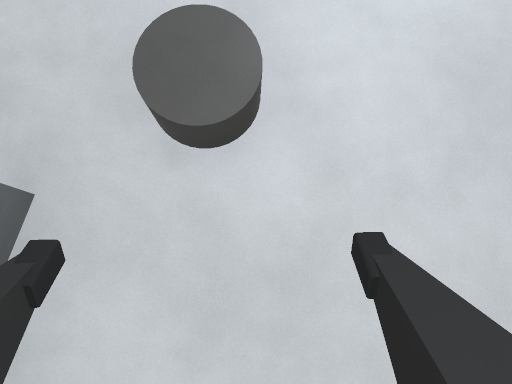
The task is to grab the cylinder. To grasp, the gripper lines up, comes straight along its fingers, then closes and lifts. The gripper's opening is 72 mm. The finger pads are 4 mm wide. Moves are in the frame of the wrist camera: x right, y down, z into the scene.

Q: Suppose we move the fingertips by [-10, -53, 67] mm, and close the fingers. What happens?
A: It's held firmly, and lifts cleanly.

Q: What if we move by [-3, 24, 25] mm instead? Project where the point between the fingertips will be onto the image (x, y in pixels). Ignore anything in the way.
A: [209, 315]

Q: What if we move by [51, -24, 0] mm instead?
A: [413, 152]

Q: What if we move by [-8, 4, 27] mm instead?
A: [193, 248]

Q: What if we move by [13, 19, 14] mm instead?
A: [259, 308]
